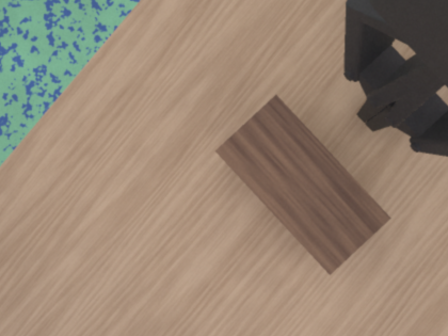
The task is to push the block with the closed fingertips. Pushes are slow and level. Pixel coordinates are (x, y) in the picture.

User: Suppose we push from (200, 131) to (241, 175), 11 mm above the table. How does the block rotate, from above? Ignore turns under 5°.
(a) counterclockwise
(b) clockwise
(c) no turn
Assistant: a
